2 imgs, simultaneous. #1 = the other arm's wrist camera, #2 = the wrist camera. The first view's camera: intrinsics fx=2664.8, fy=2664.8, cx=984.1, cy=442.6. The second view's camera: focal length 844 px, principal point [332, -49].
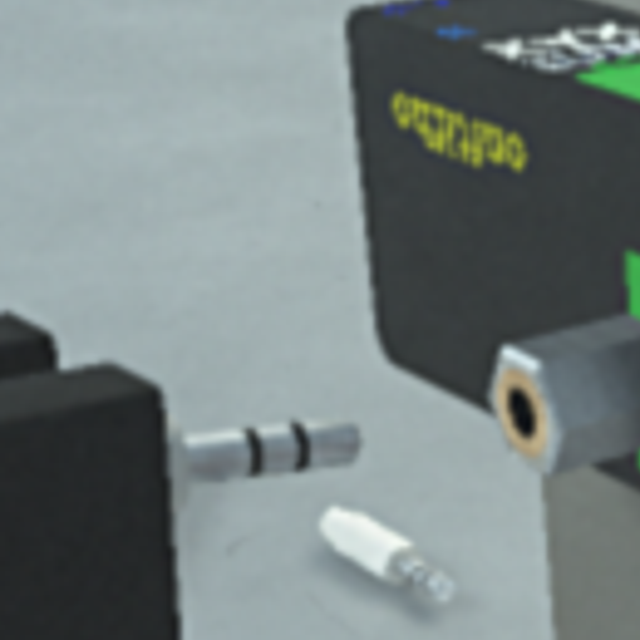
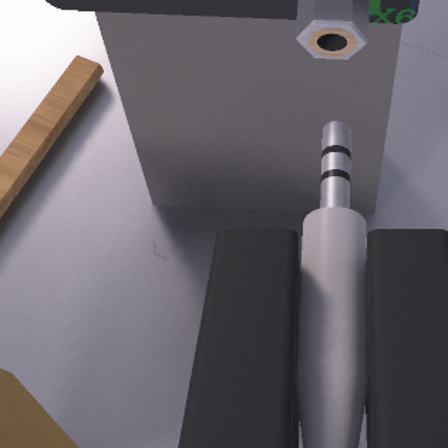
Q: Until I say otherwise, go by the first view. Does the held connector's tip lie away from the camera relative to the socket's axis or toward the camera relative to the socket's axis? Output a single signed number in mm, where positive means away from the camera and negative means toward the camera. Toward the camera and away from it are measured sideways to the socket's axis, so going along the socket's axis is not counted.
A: -1.7
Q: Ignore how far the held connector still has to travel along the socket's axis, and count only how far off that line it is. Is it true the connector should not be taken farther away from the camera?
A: No
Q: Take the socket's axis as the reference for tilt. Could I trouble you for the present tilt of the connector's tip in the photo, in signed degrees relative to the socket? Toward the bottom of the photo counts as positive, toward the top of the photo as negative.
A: +7°
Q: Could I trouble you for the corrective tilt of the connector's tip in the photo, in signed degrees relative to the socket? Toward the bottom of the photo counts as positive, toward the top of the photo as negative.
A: -7°
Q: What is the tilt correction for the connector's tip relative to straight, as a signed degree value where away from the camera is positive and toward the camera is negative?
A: -4°
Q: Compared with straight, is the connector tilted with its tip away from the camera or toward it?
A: It's tilted with its tip away from the camera.
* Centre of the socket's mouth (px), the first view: [522, 412]
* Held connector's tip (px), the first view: [352, 439]
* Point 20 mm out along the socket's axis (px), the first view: [277, 481]
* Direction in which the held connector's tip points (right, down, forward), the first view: [0.75, -0.11, 0.66]
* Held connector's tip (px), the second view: [336, 126]
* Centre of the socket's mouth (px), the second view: [332, 42]
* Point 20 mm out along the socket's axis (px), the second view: [327, 173]
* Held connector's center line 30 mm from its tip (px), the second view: [332, 367]
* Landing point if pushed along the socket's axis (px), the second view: [339, 34]
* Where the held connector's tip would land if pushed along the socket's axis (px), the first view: [527, 391]
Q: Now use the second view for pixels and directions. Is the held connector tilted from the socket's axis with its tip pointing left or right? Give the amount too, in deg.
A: Left, 1°
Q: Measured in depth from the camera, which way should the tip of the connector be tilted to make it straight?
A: Toward the camera
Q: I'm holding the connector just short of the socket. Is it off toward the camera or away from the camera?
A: It's off toward the camera.
